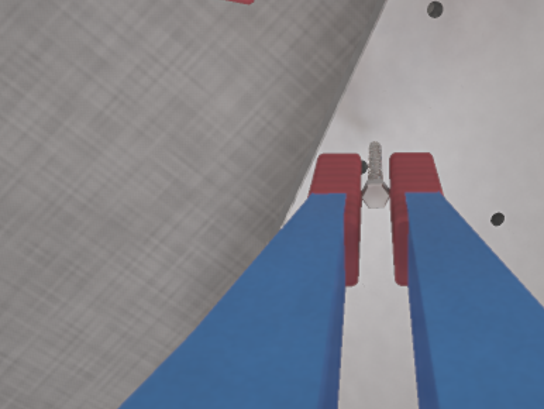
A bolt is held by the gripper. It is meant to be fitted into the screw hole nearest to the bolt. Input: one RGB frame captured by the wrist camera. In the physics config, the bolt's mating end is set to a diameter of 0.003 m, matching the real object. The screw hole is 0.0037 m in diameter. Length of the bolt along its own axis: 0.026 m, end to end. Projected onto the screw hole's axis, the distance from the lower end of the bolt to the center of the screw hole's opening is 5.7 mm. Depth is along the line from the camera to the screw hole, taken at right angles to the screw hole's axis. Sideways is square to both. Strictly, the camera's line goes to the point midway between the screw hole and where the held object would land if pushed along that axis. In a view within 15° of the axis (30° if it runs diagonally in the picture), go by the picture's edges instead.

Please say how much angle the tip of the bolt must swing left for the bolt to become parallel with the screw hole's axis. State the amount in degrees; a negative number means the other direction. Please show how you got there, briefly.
Tip at [375, 147]
20 mm back along its center line: [375, 182]
If it were straight, that would be at [398, 181]
The difference has a component of 20.3 px left
At about 5.36 px/mm, that's 20.3 / 5.36 = 3.8 mm
Its back end leans asin(3.8 / 20) = 11° that way, so its tip points right
So: 11
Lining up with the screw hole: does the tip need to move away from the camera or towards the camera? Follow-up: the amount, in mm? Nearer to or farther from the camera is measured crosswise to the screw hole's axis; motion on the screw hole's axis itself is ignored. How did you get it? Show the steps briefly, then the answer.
Tip at [375, 147], screw hole at [360, 167]
Gap along the axis ≈ 5.7 mm
Pushed straight in, it lands at [369, 139]
Its miss has a component of 19.1 px towards the camera
Scale that way ≈ 4.03 px/mm
Offset = 19.1 / 4.03 = 4.7 mm
So: Away, 4.7 mm
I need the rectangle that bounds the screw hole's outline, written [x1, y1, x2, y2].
[352, 159, 367, 175]
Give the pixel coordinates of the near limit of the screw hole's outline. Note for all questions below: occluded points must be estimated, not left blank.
[356, 161]
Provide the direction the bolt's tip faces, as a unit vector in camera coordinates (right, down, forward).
[0.00, -0.27, 0.96]
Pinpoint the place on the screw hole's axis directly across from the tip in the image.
[365, 176]
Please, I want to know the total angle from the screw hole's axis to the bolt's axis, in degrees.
12°
